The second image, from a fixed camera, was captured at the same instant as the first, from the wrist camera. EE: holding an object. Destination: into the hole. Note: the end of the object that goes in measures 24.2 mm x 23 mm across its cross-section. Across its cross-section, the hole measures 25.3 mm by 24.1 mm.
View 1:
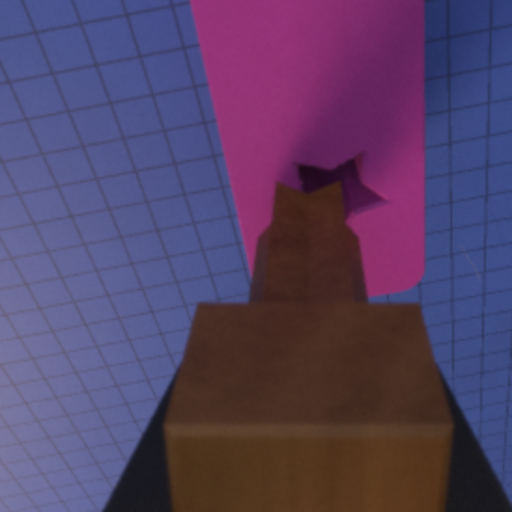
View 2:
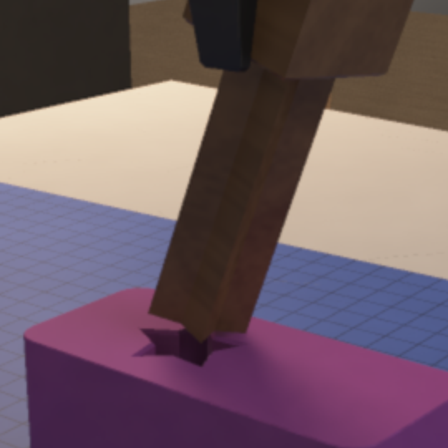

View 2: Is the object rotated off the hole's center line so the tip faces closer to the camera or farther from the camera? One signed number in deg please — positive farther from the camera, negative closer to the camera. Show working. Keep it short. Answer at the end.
If it were straight, the object would be seen about 69° from end-on
It's seen about 62° from end-on
Its rear end leans 69 - 62 = 7° closer to the camera, so its tip points farther from the camera
So: +7

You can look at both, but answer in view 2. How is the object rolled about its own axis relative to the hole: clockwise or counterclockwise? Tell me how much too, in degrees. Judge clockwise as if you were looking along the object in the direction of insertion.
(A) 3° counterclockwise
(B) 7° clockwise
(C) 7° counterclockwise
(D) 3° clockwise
B

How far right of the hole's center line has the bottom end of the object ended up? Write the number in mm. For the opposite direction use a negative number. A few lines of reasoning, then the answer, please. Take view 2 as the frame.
Tip at (195, 315), hole at (186, 342)
Gap along the axis ≈ 4.1 mm
Pushed straight in, it lands at (195, 331)
Its miss has a component of 9.7 px right
Scale that way ≈ 4.23 px/mm
Offset = 9.7 / 4.23 = 2.3 mm
So: +2.3

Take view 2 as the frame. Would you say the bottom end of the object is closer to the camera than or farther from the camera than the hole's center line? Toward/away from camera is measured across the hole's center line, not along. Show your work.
View 2: tip at (195, 315), hole at (186, 342)
View 1: tip at (308, 221), hole at (333, 196)
Let g be the gap along the axis, d the offset away from view 2's camera, and s the offset to the right in view 2
s ≈ 2.3 mm
In view 2 it looks 6.5 mm out along the axis: 0.92 g + 0.38 d = 6.5
In view 1 it looks -7.3 mm across the axis (right is positive): -0.83 d - 0.56 s = -7.3
Solving: g = 4.1 mm, d = 7.2 mm
So: Farther

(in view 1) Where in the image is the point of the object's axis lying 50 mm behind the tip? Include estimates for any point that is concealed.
(308, 330)

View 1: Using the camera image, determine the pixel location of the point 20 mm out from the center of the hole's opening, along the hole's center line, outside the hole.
(347, 252)

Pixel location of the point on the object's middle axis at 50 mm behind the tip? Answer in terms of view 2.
(257, 125)

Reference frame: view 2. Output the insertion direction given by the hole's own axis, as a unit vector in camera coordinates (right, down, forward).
[0.05, 0.94, 0.33]

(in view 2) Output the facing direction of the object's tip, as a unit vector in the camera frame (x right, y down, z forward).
[-0.24, 0.86, 0.46]

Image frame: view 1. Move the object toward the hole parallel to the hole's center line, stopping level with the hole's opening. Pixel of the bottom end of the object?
(306, 211)
